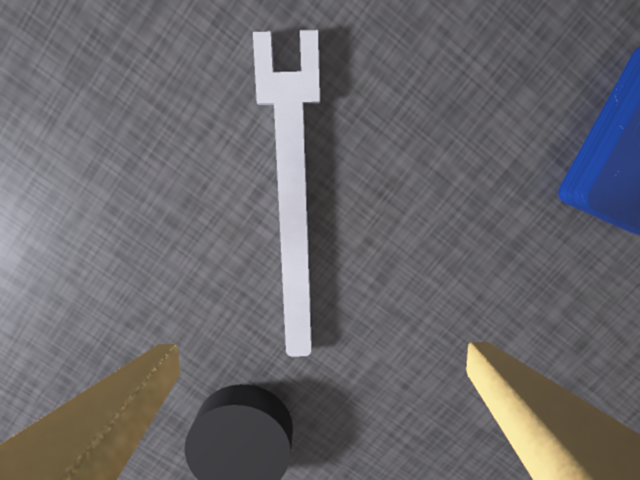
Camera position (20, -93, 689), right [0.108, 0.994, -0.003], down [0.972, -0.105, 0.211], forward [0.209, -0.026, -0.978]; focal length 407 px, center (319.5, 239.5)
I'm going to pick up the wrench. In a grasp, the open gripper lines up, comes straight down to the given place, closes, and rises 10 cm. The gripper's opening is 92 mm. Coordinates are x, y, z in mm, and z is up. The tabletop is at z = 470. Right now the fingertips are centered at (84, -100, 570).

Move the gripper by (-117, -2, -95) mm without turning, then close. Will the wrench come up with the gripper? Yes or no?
Yes

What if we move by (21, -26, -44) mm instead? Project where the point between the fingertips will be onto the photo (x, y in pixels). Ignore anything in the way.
(269, 357)

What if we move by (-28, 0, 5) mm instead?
(312, 278)

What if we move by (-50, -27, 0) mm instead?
(214, 213)

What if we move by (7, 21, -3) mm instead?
(389, 367)

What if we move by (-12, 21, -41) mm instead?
(369, 275)

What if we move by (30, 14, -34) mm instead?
(364, 380)

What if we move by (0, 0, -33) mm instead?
(322, 317)

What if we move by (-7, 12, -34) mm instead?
(350, 295)
